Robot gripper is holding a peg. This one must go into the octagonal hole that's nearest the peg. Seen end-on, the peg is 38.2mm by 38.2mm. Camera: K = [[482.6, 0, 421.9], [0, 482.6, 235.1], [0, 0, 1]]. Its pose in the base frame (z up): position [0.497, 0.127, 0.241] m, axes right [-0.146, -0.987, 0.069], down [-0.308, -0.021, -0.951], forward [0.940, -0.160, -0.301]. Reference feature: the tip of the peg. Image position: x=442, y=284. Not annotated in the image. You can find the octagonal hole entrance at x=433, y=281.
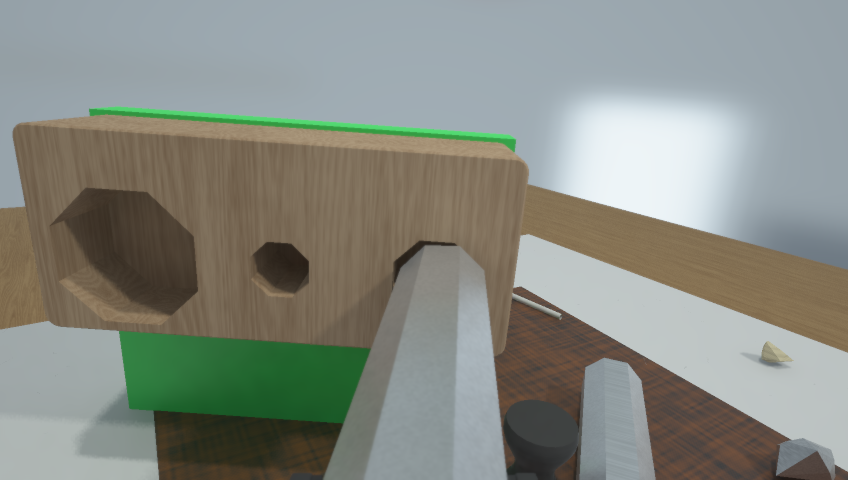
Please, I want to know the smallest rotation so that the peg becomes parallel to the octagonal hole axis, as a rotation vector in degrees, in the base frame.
[0, -1, 4]

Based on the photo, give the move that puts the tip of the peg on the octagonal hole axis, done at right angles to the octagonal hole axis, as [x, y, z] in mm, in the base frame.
[0.6, 3.8, -0.1]

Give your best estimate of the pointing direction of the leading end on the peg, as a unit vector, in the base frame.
[0.97, -0.23, -0.01]

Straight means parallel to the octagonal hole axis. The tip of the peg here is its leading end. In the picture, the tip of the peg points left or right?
right

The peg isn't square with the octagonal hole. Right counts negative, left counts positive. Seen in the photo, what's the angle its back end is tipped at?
4°

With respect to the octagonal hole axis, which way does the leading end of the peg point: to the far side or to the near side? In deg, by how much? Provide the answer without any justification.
1° to the far side

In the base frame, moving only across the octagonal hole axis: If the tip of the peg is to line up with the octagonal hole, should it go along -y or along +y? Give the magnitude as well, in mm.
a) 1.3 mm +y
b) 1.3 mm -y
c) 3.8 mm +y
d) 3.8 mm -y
c
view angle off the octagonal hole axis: 23°
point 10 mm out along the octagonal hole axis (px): x=434, y=289
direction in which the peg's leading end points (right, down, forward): [0.08, -0.28, 0.96]
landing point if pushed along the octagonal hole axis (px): x=442, y=281
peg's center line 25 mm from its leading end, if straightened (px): x=443, y=307
